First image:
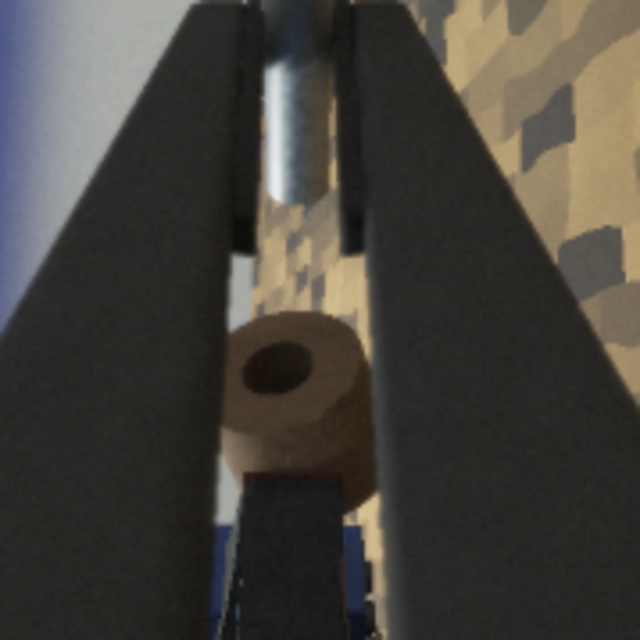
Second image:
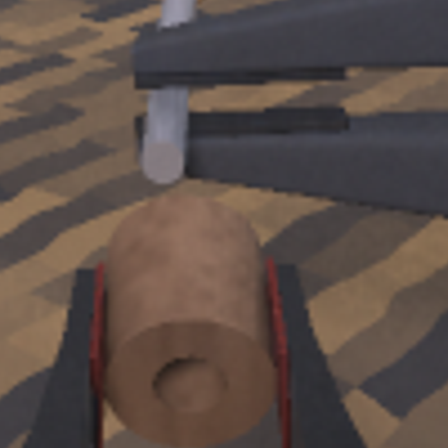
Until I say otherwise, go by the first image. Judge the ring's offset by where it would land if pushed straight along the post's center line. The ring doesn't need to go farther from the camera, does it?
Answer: Yes, it does.
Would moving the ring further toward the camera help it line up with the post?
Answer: No
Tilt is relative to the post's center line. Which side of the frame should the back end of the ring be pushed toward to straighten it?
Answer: Left
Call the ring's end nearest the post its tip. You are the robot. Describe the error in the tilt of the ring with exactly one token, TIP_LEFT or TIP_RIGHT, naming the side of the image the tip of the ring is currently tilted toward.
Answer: TIP_LEFT
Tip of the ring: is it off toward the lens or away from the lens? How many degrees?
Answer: Away from the lens, 4°
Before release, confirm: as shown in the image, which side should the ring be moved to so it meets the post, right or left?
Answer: Right
